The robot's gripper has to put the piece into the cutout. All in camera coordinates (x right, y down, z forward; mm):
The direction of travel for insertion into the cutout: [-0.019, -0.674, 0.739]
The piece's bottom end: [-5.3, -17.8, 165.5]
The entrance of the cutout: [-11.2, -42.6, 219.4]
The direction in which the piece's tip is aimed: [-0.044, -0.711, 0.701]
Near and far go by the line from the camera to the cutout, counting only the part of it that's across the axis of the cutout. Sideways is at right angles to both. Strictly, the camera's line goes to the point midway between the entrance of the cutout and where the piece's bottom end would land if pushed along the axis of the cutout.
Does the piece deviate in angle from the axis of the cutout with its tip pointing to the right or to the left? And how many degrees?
left, 2 deg
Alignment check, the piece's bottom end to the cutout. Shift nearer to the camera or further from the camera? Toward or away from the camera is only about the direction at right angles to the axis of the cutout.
further
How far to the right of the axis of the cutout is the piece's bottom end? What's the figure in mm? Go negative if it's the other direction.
3.9
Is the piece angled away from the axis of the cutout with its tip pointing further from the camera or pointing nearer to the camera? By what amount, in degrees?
nearer, 3 deg
